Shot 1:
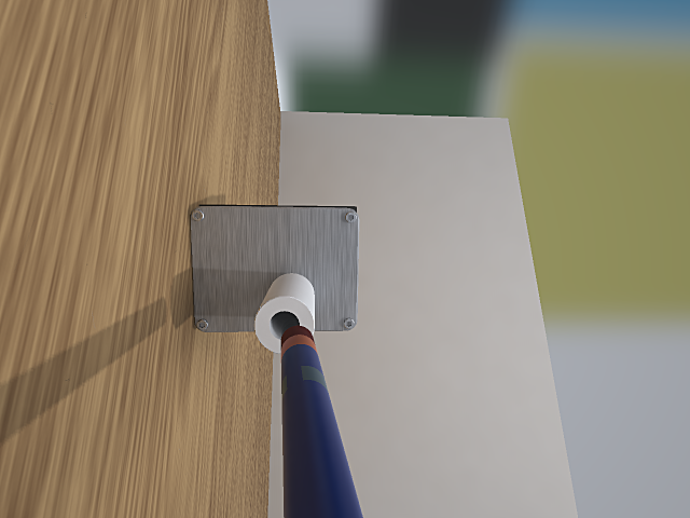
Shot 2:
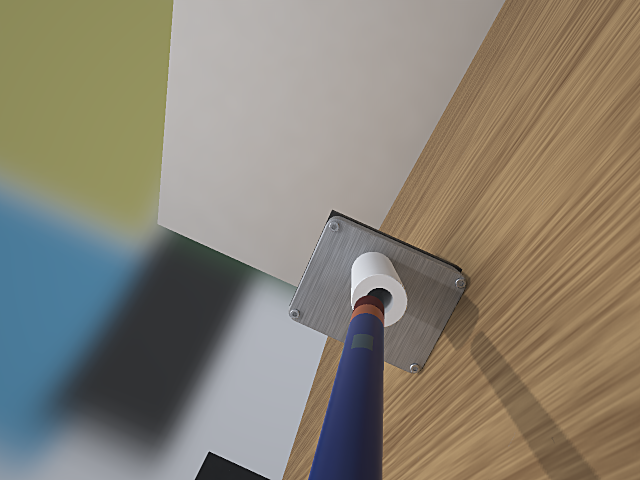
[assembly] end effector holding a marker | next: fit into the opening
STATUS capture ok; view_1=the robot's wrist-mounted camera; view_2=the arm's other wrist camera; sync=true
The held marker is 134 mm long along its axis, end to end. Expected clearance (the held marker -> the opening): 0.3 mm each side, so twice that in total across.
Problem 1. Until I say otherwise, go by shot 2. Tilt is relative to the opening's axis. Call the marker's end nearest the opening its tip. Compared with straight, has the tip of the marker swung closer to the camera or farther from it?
farther
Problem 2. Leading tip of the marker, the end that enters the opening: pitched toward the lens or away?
Away
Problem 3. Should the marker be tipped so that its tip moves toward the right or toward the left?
Its tip should move toward the left.
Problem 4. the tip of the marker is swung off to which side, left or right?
right
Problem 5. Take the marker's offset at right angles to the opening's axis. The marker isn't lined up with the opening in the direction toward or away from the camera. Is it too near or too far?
Too near
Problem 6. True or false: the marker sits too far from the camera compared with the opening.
False
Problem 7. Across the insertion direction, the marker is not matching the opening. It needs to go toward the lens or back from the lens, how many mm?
Back from the lens, 3.9 mm.
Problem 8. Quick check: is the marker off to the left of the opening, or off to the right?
It's off to the left.
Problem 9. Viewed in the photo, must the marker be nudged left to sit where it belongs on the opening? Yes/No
No
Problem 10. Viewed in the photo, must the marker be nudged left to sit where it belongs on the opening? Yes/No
No
